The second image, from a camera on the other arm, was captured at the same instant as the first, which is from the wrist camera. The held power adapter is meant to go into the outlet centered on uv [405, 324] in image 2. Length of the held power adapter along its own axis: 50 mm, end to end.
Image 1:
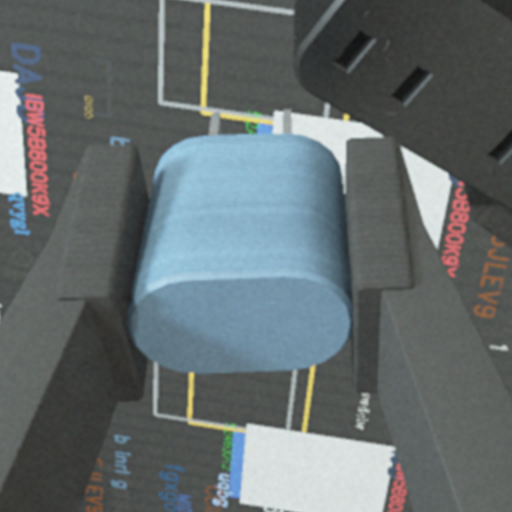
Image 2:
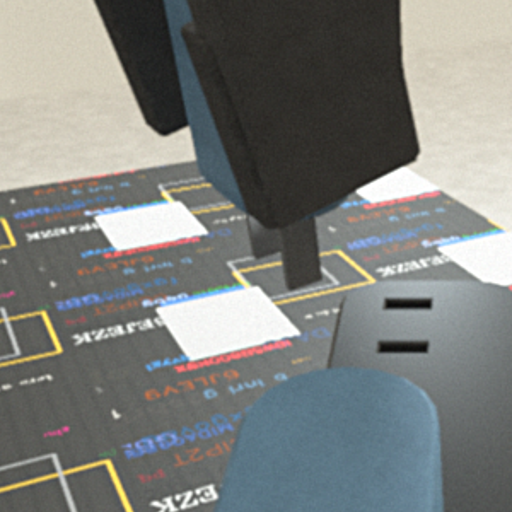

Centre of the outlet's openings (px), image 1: (382, 69)
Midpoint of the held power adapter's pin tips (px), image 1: (252, 124)
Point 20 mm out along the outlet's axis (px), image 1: (392, 133)
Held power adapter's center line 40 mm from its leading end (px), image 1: (244, 276)
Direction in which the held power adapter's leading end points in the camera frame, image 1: [-0.03, -0.55, 0.83]
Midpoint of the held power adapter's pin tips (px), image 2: (287, 269)
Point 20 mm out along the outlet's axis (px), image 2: (397, 215)
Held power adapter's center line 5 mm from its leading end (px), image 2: (283, 244)
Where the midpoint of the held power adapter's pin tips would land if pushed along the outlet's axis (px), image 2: (289, 281)
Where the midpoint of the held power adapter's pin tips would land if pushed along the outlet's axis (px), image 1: (253, 117)
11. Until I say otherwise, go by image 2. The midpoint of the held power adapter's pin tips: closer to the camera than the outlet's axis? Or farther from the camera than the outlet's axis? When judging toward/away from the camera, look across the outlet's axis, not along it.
Farther
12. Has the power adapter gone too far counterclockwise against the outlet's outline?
Yes
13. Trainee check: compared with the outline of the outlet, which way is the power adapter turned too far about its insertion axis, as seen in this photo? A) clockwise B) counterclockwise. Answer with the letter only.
B
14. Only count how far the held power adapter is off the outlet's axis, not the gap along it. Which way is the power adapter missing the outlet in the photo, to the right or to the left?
It's missing it to the left.
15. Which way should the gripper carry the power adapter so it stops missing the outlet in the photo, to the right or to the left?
It should carry it to the right.
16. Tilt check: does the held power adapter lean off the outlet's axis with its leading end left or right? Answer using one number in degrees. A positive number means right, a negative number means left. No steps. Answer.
-1
